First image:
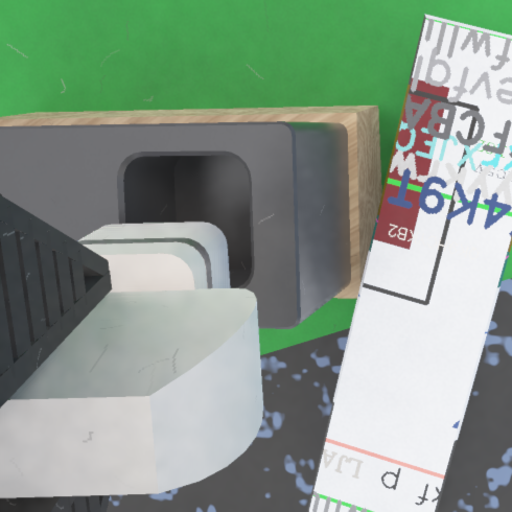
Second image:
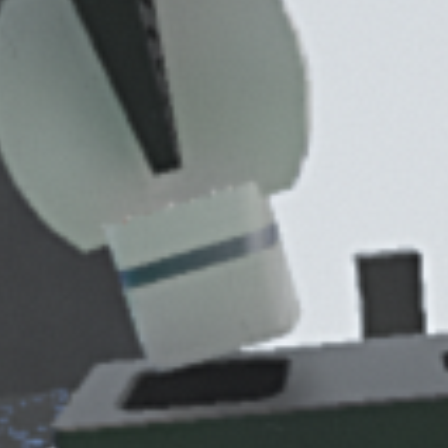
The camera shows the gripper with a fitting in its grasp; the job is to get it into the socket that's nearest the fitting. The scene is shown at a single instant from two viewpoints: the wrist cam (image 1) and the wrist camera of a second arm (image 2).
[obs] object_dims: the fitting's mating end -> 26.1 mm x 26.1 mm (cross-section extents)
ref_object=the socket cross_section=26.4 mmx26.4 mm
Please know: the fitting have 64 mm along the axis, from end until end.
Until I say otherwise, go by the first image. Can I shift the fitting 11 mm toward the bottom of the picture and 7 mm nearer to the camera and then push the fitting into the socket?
No. That move goes the wrong way. Tilt the fitting's tail end 8° toward the top of the picture and 8° further from the camera, pivoting on its tip. Move the fitting 11 mm toward the top of the picture and 7 mm nearer to the camera. Then slide it straight in.
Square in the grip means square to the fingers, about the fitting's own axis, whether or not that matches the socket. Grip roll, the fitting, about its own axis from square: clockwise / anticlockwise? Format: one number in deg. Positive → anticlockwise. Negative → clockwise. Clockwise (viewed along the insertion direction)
-1
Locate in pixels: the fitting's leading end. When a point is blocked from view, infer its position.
[164, 287]
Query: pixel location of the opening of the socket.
[184, 223]
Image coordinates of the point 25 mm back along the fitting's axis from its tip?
[118, 331]
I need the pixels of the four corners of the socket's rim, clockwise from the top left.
[119, 156], [246, 155], [250, 290], [126, 287]
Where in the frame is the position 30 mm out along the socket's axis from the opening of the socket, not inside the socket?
[98, 245]
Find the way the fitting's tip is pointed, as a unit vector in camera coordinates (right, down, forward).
[-0.01, -0.19, 0.98]
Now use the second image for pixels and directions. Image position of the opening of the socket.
[205, 382]
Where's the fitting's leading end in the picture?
[228, 344]
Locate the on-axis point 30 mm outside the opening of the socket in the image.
[181, 201]
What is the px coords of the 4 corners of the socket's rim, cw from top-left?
[140, 369], [287, 356], [277, 397], [114, 412]
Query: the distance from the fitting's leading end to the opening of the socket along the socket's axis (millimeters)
3
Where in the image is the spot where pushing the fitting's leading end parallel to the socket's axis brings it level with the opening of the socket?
[231, 362]
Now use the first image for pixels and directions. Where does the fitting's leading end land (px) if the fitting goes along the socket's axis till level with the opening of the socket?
[172, 283]
